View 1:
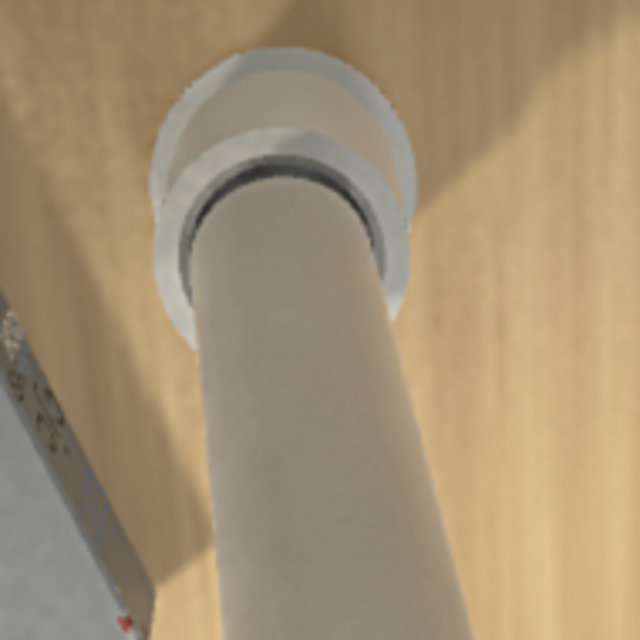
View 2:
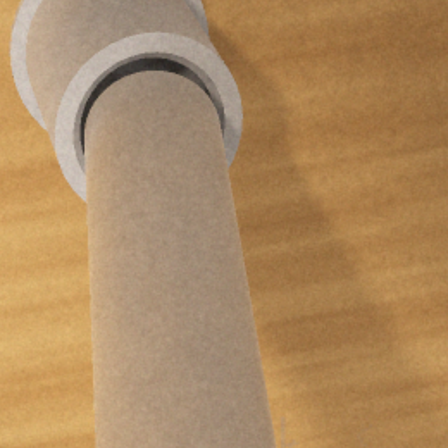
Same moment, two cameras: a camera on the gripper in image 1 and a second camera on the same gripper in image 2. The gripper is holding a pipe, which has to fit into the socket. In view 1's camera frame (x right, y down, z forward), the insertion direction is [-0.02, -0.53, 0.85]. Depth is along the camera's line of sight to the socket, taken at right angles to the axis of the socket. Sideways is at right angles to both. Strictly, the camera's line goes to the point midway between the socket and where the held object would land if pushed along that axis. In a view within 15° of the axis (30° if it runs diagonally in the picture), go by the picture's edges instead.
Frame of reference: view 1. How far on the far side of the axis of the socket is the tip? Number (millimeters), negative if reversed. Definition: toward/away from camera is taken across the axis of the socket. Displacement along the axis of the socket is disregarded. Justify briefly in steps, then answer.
View 1: tip at (281, 266), socket at (281, 260)
View 2: tip at (152, 137), socket at (149, 131)
Let g be the gap along the axis, d the offset away from view 1's camera, and s the offset to the right in view 1
s ≈ 0.0 mm
In view 1 it looks 0.5 mm out along the axis: 0.28 g + 0.96 d = 0.5
In view 2 it looks 0.7 mm out along the axis: 0.45 g - 0.4 d + 0.8 s = 0.7
Solving: g = 1.6 mm, d = 0.1 mm
Answer: 0.1
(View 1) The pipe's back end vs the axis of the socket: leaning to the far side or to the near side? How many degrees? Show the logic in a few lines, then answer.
Tip at (281, 266)
50 mm back along its center line: (336, 581)
If it were straight, that would be at (276, 482)
The difference has a component of 101.6 px to the far side
At about 13.29 px/mm, that's 101.6 / 13.29 = 7.6 mm
Its back end leans asin(7.6 / 50) = 9° that way, so its tip points to the near side
Answer: far side, 9°
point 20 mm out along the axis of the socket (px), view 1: (280, 331)
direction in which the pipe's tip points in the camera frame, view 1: [-0.10, -0.66, 0.75]
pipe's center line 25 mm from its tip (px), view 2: (164, 255)
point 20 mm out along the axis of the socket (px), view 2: (186, 207)
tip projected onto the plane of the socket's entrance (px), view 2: (149, 131)
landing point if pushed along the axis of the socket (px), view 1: (281, 260)
